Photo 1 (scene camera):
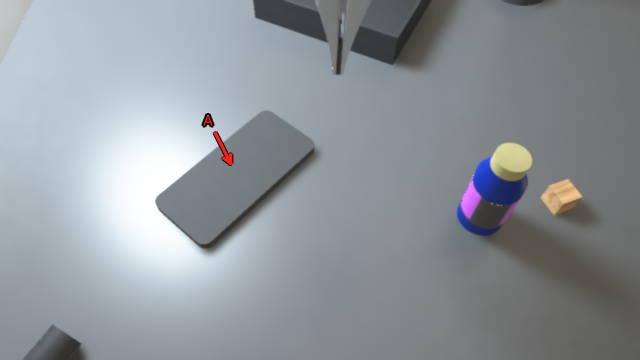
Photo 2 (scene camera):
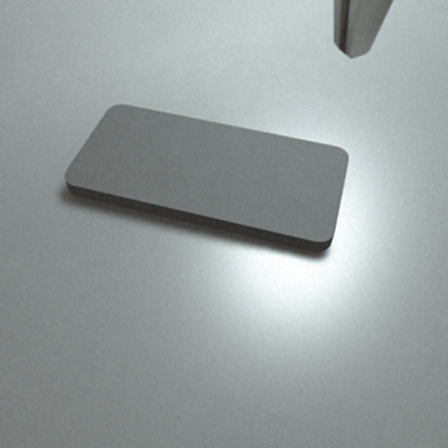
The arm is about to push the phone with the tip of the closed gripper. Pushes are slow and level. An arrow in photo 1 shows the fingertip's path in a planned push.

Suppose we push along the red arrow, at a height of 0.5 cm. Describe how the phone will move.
It slides along with almost no turn.
